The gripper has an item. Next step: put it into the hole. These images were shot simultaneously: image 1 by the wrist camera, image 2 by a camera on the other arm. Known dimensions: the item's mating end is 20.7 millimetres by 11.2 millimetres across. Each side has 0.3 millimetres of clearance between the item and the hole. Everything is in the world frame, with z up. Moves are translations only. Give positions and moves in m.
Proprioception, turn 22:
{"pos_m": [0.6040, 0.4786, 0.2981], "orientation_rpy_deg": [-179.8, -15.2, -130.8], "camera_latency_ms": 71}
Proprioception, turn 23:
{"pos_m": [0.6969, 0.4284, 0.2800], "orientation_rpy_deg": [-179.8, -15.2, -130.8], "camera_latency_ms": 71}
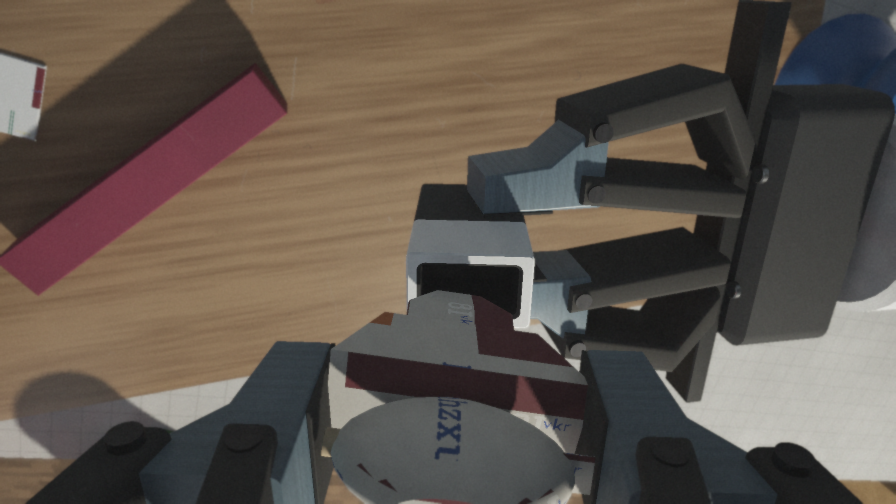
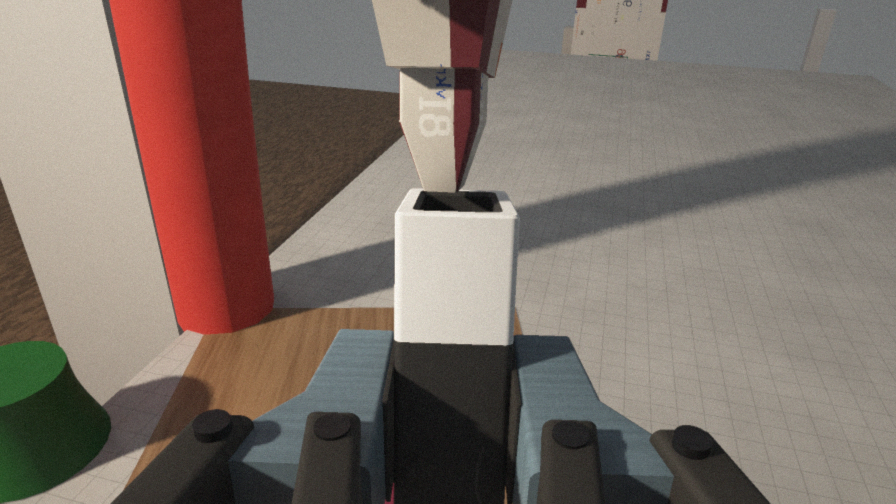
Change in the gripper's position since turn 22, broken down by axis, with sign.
[0.0929, -0.0502, -0.0181]
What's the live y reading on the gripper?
0.4284 m
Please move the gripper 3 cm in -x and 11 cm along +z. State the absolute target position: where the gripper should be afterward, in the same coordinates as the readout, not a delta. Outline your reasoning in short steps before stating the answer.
Now at [0.6969, 0.4284, 0.2800]
Move by [-0.0300, 0.0000, 0.1100]
x: 0.6969 - 0.0300 = 0.6669
y: 0.4284 + 0.0000 = 0.4284
z: 0.2800 + 0.1100 = 0.3900
Final answer: [0.6669, 0.4284, 0.3900]
